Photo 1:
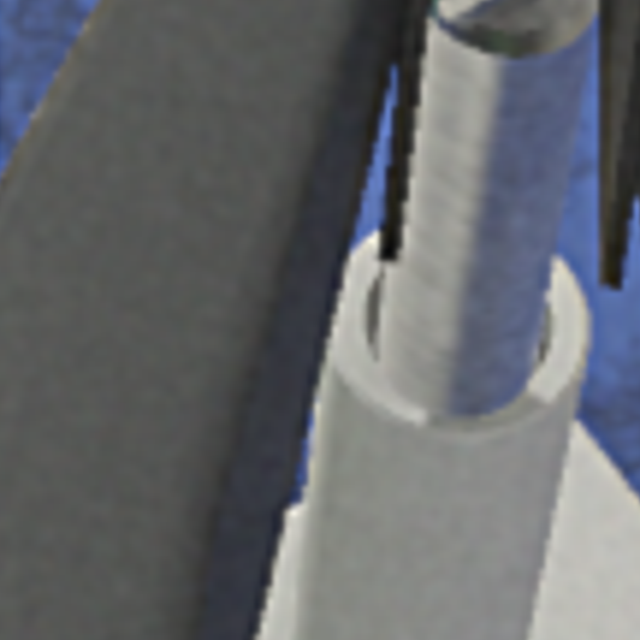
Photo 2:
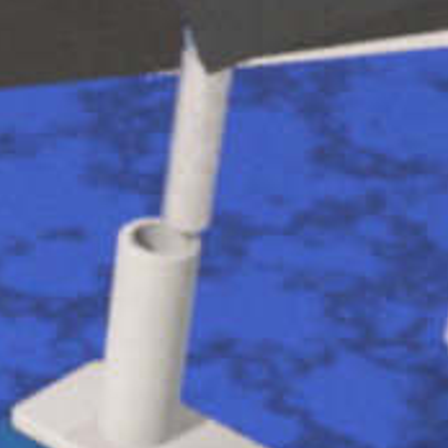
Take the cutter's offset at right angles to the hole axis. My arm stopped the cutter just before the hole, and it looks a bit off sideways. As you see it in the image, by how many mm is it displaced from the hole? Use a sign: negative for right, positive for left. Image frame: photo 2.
-4.2 mm
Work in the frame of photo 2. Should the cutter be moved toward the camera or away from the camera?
toward the camera
